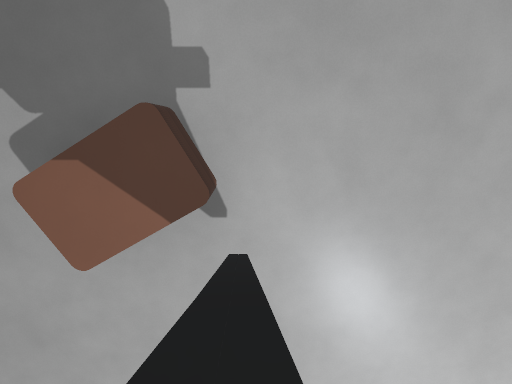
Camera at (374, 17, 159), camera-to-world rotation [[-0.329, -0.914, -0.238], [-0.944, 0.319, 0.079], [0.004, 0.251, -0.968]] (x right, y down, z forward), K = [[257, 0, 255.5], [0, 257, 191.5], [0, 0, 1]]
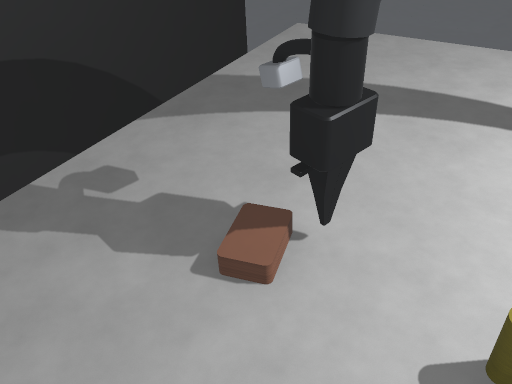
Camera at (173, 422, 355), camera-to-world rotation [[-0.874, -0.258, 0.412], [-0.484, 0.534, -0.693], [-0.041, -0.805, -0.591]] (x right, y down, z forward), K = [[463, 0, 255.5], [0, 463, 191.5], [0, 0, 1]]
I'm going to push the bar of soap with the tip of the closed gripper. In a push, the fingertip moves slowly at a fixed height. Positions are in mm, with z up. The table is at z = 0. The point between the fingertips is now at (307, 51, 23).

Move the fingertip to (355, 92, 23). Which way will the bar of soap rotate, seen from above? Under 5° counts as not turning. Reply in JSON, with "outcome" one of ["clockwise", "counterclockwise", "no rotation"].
{"outcome": "no rotation"}

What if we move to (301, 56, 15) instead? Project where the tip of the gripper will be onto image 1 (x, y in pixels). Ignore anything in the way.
(234, 262)

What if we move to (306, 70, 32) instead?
(205, 278)
